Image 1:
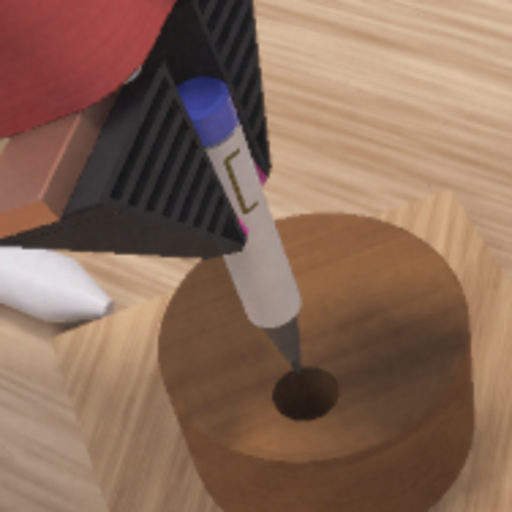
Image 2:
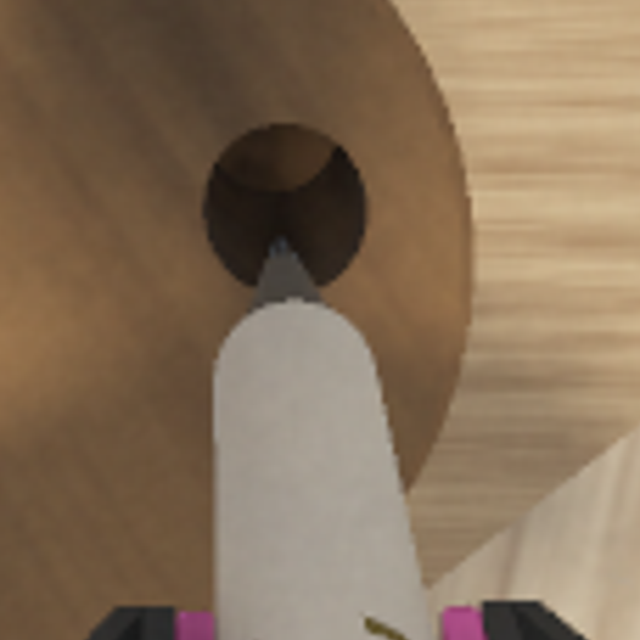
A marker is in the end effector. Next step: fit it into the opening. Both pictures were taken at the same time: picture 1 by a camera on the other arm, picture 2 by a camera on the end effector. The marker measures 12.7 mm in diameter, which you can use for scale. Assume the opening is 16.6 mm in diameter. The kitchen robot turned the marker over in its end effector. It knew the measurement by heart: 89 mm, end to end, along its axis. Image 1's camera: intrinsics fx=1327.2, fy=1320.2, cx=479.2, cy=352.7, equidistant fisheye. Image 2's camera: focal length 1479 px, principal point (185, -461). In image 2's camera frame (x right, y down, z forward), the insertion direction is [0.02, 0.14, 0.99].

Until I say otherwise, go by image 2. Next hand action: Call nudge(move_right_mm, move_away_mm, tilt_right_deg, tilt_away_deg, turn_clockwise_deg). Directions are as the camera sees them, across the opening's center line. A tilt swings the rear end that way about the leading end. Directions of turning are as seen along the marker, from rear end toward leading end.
nudge(1.0, -0.7, 1, -6, 0)
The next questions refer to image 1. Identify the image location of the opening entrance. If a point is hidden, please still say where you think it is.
(305, 393)
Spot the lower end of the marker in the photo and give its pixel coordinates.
(298, 370)
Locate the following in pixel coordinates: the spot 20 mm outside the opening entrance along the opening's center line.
(294, 344)
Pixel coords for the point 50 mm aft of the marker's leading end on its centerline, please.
(245, 230)
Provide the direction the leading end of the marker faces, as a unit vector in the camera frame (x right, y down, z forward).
[0.12, 0.61, 0.79]
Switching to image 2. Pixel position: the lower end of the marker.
(280, 245)
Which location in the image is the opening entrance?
(285, 209)
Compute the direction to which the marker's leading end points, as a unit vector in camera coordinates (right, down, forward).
[0.02, 0.04, 1.00]
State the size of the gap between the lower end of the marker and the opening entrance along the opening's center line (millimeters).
8.2 mm
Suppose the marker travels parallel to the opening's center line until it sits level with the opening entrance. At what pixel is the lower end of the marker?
(276, 218)
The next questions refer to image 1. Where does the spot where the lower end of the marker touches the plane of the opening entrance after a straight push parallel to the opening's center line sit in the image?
(303, 390)
